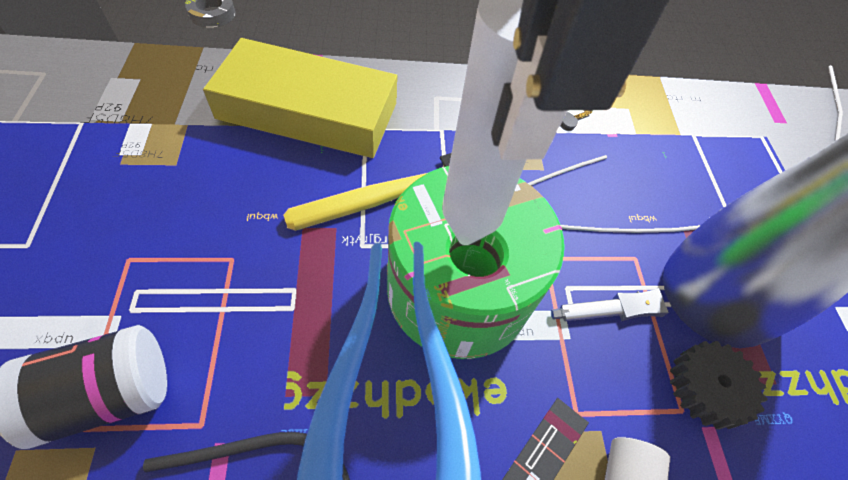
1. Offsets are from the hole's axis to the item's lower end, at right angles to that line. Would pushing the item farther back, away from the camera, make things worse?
No

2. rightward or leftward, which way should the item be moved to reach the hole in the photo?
rightward

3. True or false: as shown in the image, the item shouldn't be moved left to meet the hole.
True

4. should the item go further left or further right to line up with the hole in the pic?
further right
